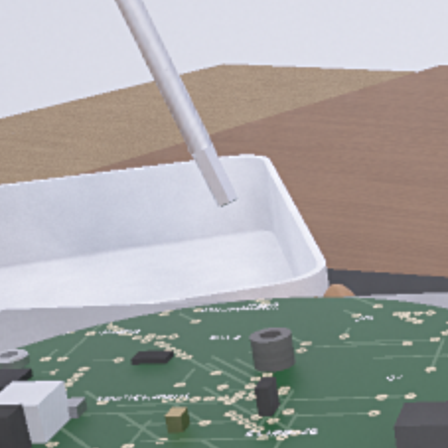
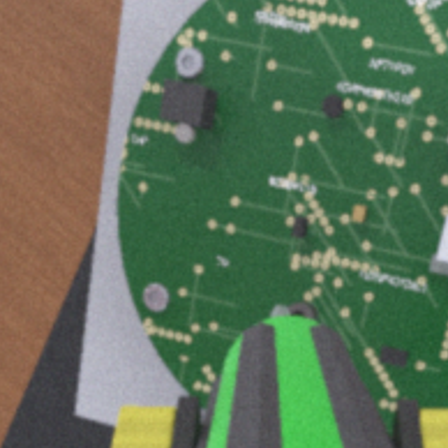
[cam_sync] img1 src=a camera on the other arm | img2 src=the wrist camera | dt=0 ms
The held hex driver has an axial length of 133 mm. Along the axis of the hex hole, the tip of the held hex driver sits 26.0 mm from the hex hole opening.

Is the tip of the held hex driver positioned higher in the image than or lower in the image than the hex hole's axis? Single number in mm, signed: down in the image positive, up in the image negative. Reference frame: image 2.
-2.3
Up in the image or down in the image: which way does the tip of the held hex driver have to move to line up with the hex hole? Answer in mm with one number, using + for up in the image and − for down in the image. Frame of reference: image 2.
-2.3
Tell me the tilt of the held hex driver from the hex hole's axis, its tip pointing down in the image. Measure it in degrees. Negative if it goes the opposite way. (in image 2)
-9.1
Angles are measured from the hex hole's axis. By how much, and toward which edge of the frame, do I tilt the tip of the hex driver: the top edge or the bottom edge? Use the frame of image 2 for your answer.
9.1° toward the bottom edge
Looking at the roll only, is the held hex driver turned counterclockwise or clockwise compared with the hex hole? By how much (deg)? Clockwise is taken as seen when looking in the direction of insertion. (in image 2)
Can't tell exactly from this view: somewhere between 11.0° clockwise and 22.0° counterclockwise. A closer look or another angle would help.
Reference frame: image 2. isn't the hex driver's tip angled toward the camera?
no
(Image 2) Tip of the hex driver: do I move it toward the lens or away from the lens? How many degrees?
Toward the lens, 15.2°
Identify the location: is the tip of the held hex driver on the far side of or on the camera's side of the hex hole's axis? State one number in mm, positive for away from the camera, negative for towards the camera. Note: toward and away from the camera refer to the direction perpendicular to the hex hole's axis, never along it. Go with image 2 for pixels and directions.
-4.2
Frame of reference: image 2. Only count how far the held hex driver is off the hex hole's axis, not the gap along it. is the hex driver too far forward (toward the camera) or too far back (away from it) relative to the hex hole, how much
too far forward, 4.2 mm
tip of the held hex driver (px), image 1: (228, 202)
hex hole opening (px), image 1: (270, 334)
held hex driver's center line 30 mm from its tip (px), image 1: (146, 36)
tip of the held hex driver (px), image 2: (280, 313)
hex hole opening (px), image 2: (298, 318)
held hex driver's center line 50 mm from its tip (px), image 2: (286, 363)
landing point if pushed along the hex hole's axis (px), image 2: (310, 304)
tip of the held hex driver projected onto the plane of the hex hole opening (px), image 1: (251, 343)
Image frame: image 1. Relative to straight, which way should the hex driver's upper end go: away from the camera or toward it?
Its upper end should go toward the camera.
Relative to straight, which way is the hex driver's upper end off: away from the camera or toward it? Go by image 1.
Its upper end is off away from the camera.
